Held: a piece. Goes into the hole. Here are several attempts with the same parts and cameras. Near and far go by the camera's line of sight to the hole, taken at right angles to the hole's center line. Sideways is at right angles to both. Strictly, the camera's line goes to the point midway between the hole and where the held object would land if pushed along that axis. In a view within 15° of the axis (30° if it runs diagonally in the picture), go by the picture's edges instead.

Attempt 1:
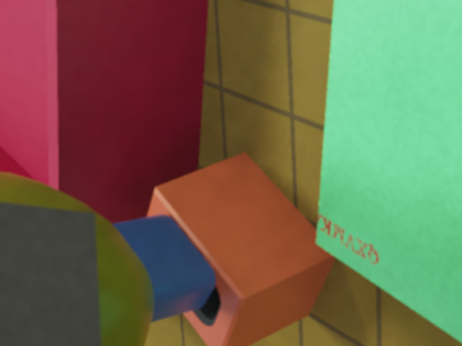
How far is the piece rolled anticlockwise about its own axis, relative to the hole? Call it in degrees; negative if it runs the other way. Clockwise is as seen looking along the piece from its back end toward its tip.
0
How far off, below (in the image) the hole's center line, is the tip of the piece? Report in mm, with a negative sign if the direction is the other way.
-2

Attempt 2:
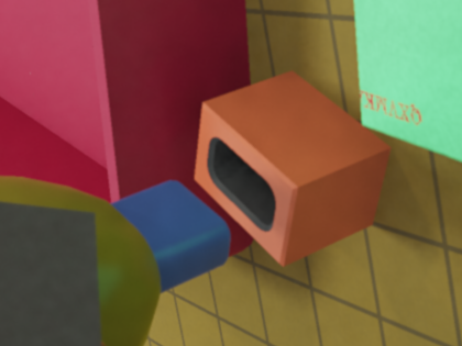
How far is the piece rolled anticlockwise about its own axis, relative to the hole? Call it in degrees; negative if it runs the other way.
4
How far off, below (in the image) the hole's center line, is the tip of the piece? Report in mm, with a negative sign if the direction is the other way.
2

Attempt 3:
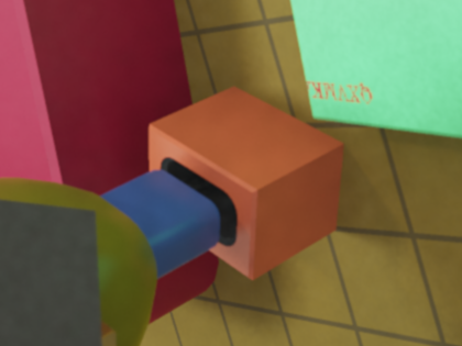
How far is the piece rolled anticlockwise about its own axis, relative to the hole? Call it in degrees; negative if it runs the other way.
0
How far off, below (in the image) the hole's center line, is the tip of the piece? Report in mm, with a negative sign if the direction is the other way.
0

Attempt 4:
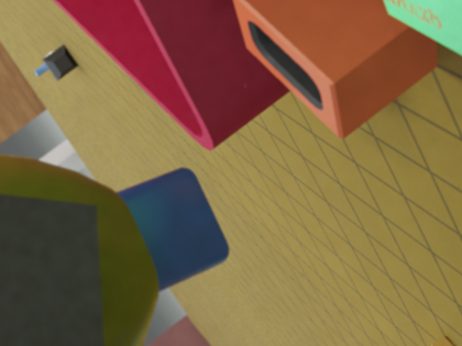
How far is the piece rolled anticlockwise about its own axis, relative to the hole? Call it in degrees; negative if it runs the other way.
-27
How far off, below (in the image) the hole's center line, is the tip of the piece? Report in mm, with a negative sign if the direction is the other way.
8

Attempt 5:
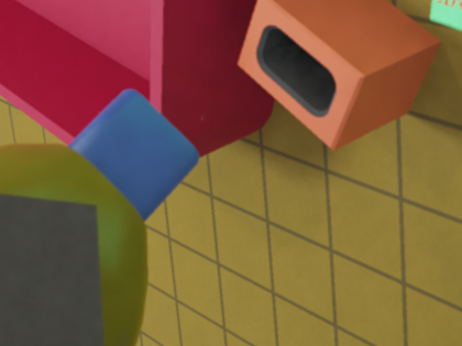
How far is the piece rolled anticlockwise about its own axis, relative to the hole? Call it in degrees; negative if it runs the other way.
-26
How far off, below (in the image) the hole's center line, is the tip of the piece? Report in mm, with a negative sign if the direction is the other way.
0
